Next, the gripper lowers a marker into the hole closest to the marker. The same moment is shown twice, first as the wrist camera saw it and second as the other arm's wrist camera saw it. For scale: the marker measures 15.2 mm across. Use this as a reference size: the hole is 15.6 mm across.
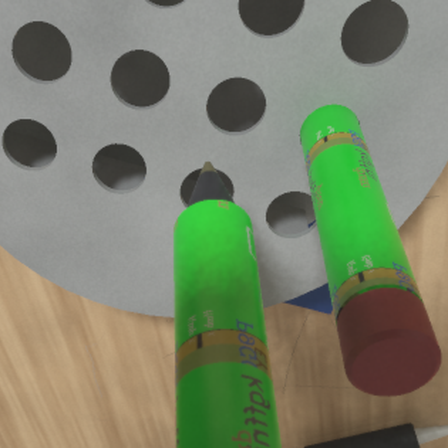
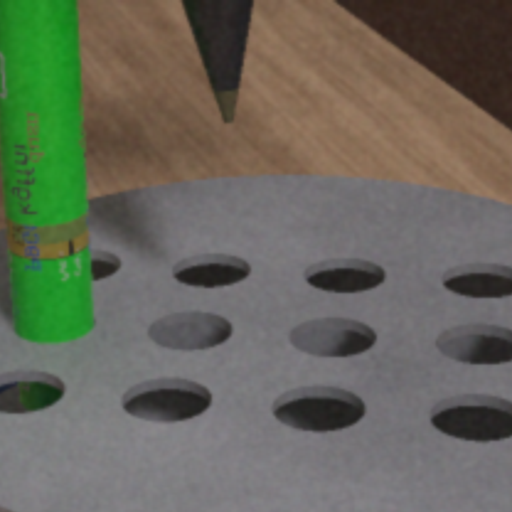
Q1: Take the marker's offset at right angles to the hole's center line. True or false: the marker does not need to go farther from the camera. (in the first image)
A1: False
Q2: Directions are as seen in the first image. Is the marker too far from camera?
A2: No
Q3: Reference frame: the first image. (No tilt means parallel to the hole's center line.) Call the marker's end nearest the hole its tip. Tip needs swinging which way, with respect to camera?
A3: Away from the camera.
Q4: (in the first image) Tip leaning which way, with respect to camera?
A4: Toward the camera.
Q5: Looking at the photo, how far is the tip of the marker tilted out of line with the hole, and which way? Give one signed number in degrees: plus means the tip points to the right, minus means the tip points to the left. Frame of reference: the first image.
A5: -4°
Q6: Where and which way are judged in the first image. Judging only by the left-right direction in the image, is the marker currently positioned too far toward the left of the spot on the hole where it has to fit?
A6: Yes
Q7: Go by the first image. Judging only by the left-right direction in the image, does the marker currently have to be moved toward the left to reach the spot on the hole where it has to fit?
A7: No
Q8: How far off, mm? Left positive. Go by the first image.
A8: 6.5 mm
